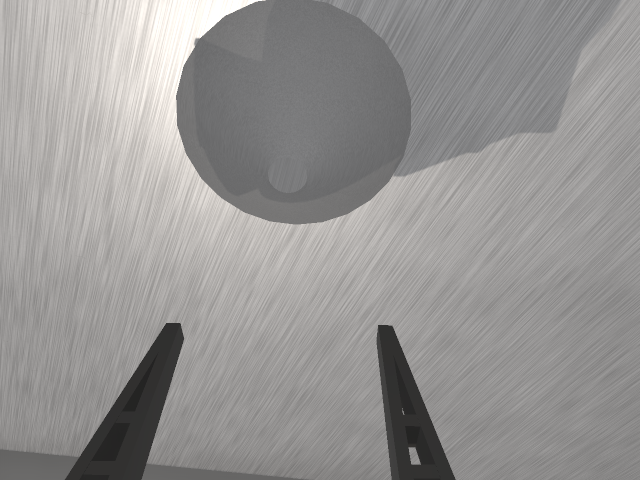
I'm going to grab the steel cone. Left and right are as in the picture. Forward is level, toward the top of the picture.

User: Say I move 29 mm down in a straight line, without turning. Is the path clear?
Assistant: Yes
